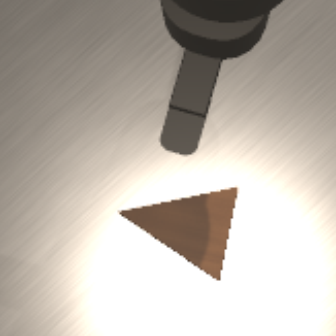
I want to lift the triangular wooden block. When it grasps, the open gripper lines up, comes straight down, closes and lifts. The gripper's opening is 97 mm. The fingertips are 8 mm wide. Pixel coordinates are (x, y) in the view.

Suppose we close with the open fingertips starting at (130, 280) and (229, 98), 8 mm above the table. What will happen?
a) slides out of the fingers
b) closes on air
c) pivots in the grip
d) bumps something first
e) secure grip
e
